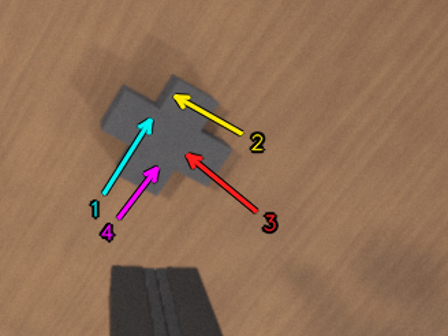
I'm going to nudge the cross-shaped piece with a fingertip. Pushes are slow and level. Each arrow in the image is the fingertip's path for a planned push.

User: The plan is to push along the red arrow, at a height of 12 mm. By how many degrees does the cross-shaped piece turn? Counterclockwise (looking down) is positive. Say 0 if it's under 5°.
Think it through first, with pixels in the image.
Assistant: The push goes from (255, 210) to (188, 155).
In the image, it goes mostly left.
The center of mass is at (164, 135).
The push's line passes through the center of mass.
Pushing left, through the center of mass, slides it with almost no turn.
Answer: 0
